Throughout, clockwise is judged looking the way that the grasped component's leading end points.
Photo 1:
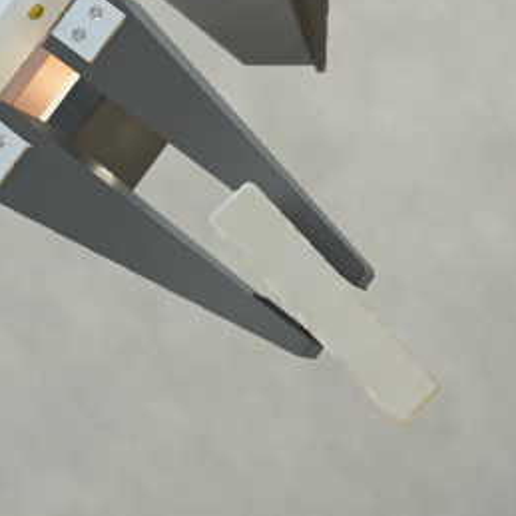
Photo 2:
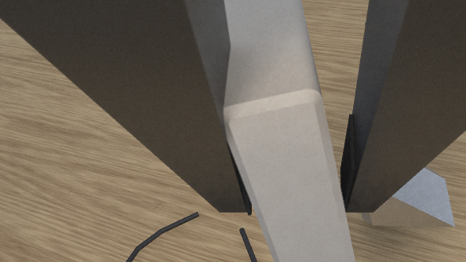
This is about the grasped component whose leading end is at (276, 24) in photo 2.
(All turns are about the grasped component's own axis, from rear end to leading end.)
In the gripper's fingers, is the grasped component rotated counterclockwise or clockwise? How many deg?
Counterclockwise, 11°
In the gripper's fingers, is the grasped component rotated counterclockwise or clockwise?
Counterclockwise
